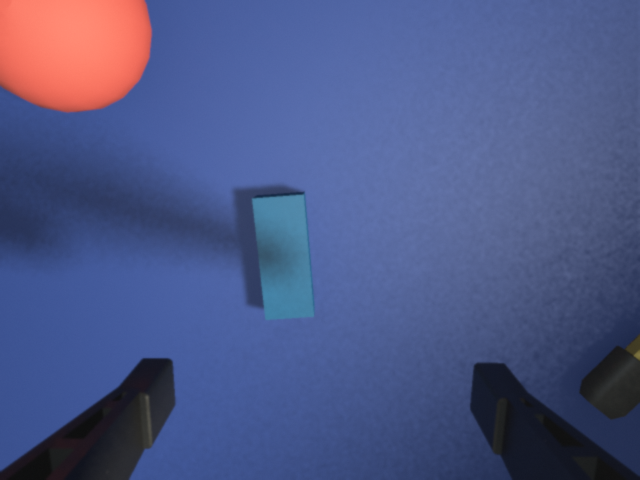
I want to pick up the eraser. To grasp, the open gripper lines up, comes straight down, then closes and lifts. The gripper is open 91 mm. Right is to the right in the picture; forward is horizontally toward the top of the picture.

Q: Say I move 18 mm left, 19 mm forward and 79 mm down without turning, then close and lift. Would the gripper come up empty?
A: Yes
